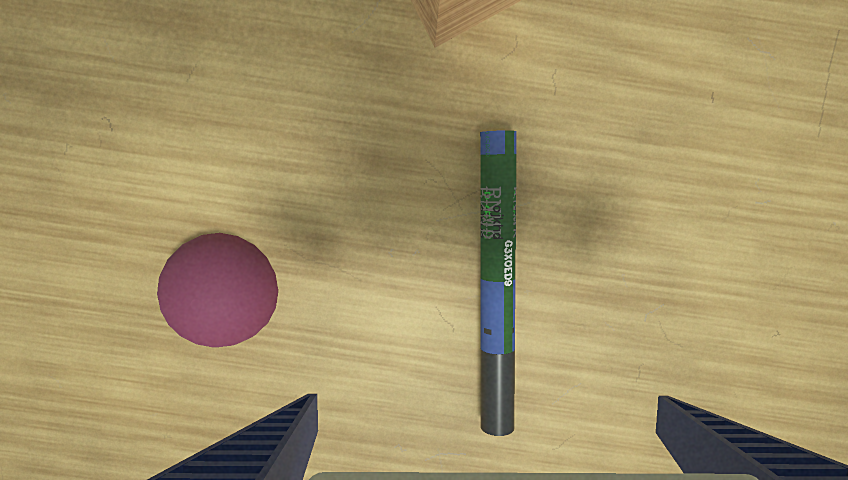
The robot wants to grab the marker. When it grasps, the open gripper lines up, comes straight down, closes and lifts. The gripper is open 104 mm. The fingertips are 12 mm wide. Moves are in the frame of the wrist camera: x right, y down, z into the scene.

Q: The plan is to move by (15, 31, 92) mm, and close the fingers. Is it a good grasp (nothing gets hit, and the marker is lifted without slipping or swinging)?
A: Yes

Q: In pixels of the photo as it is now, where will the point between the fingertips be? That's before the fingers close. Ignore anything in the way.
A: (494, 414)
